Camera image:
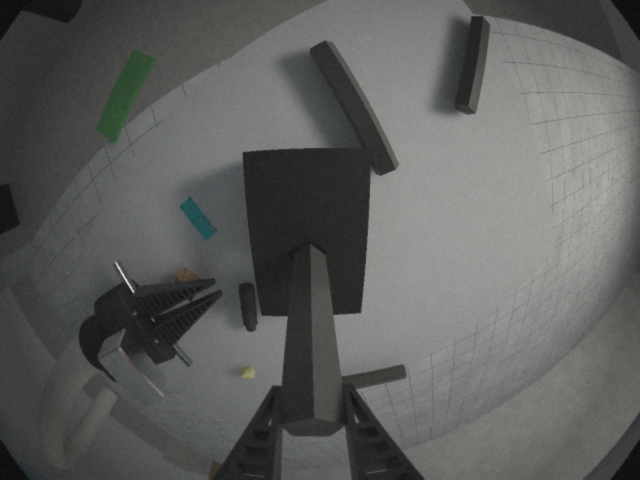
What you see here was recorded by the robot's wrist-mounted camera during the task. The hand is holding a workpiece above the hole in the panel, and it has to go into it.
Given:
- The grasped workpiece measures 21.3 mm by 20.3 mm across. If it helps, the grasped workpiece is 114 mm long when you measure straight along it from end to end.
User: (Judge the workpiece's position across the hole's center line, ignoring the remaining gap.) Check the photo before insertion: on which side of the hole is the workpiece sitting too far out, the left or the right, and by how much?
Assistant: The right, 2 mm
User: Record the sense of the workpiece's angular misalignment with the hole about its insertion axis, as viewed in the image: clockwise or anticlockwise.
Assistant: clockwise
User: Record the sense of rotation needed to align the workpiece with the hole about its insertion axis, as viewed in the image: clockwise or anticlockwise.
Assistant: anticlockwise
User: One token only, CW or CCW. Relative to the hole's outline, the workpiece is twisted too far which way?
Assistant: CW
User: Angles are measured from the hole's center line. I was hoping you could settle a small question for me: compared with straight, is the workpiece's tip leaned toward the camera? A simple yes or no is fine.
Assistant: Yes
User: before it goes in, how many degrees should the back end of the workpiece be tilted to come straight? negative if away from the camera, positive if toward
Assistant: +4°
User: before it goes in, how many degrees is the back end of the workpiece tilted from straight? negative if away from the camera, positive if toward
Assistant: -4°
